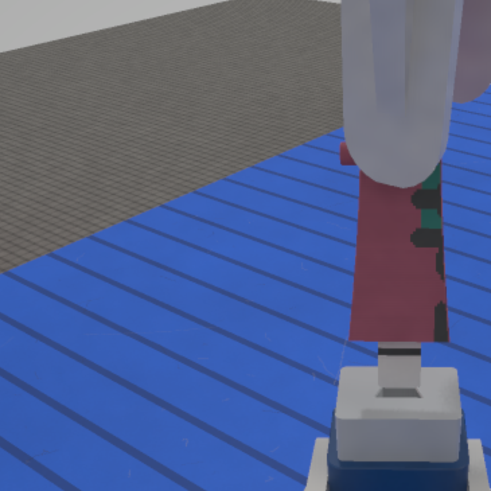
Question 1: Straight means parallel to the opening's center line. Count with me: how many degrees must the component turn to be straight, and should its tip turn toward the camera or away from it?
21 degrees, away from the camera.
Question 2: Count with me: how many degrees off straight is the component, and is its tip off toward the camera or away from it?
21 degrees, toward the camera.
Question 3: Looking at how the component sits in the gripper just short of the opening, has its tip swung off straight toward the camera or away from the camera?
Its tip has swung 21° toward the camera.
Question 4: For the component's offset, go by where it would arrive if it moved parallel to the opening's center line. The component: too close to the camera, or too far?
Too close
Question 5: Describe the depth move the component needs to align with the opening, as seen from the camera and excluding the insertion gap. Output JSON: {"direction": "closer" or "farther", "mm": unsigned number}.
{"direction": "farther", "mm": 4}
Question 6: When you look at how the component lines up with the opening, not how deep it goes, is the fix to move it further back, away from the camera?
Yes
